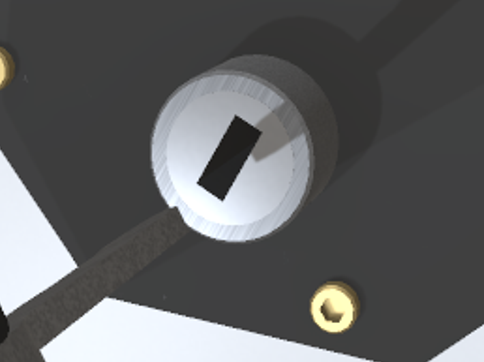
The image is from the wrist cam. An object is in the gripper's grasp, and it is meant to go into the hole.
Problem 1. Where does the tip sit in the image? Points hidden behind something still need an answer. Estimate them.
(162, 226)
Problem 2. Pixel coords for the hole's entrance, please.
(229, 158)
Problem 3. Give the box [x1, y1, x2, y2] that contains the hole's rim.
[196, 114, 262, 201]
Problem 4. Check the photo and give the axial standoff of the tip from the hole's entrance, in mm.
10.6 mm
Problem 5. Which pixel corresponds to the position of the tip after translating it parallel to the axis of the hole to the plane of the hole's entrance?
(205, 194)
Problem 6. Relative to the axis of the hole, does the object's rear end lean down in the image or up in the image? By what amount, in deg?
0°
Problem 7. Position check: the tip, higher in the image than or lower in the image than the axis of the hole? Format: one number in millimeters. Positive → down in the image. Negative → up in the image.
3.9
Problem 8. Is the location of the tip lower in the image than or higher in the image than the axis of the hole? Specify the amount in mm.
Lower, 3.9 mm
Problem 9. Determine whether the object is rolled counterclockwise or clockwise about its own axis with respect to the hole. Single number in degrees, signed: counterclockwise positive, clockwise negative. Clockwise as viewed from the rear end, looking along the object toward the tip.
-30
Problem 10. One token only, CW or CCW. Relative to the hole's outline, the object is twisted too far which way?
CW
